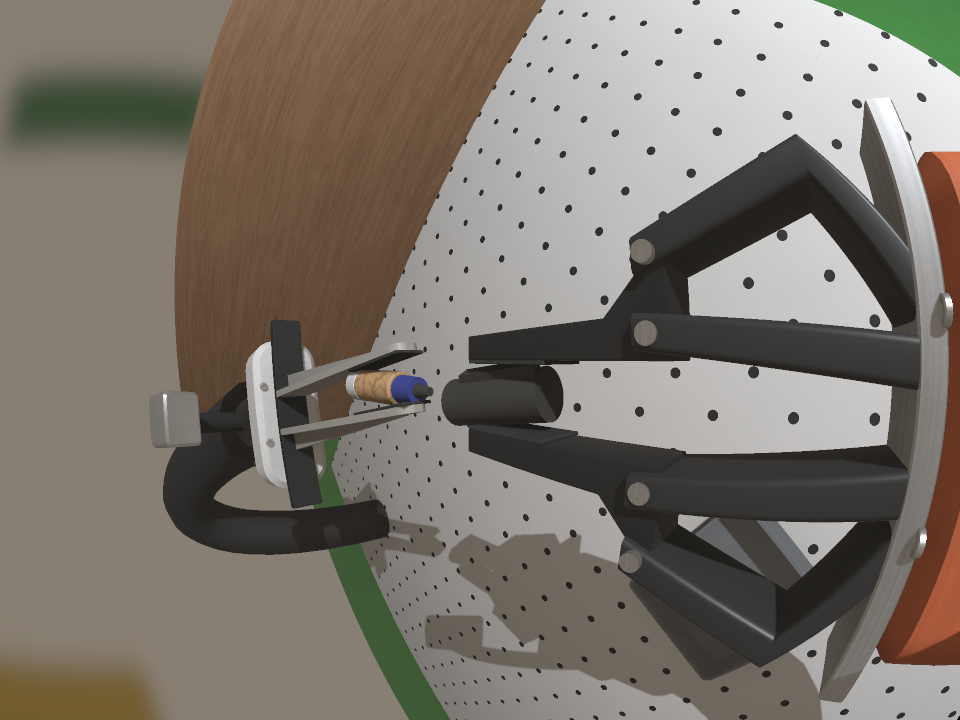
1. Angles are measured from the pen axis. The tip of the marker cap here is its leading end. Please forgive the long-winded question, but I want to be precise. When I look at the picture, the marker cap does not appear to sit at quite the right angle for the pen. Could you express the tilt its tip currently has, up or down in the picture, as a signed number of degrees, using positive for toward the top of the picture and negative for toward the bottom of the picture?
-8°

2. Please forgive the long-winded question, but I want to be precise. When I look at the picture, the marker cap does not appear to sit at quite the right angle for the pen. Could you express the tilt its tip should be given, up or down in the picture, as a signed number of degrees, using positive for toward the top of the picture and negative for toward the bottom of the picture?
+8°

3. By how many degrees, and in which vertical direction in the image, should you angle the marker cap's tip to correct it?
8° up

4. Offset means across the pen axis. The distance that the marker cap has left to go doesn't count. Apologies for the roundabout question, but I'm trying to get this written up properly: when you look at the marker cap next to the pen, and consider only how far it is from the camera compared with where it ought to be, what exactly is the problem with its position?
It's too far from the camera

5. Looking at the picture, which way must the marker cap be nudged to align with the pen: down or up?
Up

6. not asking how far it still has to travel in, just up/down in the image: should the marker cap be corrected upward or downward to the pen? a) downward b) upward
b
